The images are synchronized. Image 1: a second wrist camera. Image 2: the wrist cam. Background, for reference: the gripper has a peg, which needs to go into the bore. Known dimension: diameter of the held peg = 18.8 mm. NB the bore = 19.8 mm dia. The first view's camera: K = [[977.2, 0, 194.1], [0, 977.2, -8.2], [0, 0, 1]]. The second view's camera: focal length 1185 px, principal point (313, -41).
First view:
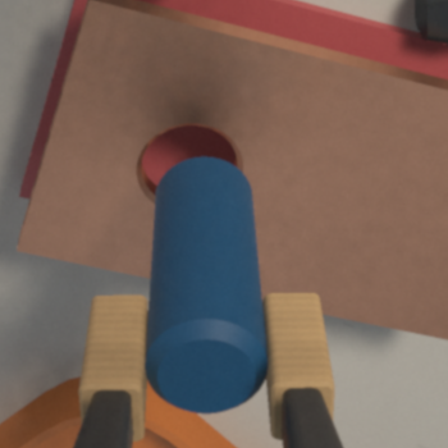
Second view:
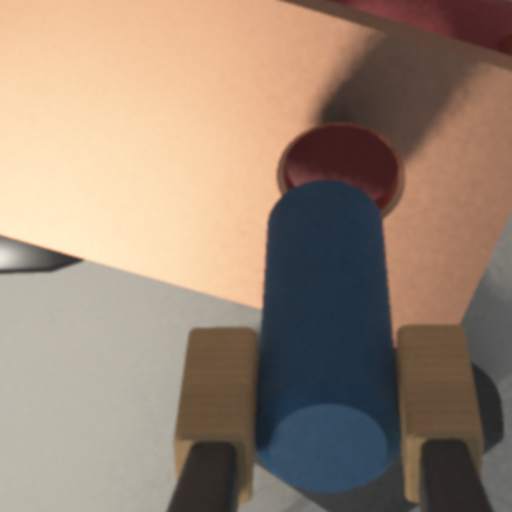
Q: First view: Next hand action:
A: Tilt the peg's tail end 3° right, pivoting on its tip. Shift the peg 2.3 mm left and 1.3 mm farther from the camera. Then slide it straight in.

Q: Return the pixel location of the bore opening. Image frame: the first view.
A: (190, 169)

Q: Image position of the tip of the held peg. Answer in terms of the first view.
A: (203, 192)

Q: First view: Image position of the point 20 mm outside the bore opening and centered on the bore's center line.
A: (196, 230)

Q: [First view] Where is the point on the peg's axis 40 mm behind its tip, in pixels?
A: (206, 342)

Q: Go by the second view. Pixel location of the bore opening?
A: (340, 178)

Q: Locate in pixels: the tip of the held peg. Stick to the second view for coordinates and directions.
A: (325, 221)

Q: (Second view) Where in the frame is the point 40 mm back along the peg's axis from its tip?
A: (327, 406)

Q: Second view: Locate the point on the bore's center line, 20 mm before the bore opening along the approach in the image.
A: (335, 252)

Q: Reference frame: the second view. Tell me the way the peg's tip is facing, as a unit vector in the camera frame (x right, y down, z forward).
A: [0.00, -0.40, 0.92]

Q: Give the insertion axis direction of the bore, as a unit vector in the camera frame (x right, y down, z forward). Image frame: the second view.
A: [0.06, -0.40, 0.91]

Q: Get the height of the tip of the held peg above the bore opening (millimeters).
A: 10.1 mm

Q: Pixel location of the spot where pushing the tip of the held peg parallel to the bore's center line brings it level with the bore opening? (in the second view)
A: (328, 185)

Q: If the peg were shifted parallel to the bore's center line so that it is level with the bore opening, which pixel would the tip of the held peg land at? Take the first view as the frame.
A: (200, 163)
